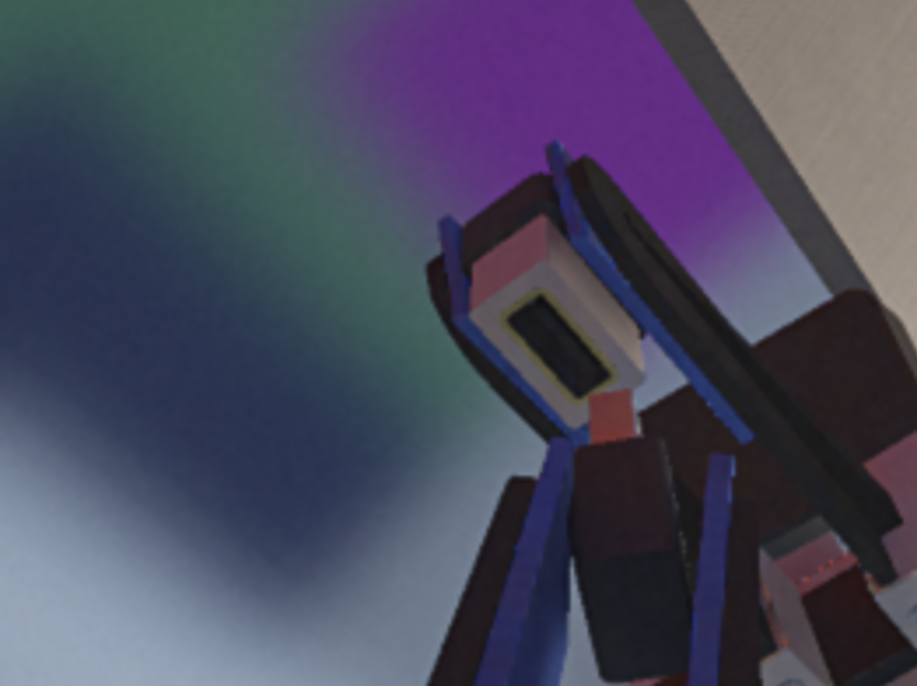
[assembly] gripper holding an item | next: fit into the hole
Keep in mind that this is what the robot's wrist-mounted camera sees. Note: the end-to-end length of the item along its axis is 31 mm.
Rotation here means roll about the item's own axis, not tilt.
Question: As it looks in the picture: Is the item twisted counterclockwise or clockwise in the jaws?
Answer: Counterclockwise
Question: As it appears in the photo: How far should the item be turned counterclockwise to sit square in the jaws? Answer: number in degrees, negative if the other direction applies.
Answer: -13
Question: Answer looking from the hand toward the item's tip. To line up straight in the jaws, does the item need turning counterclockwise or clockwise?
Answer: Clockwise
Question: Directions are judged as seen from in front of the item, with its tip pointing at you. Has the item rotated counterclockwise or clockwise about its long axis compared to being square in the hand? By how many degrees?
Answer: Clockwise, 13 degrees
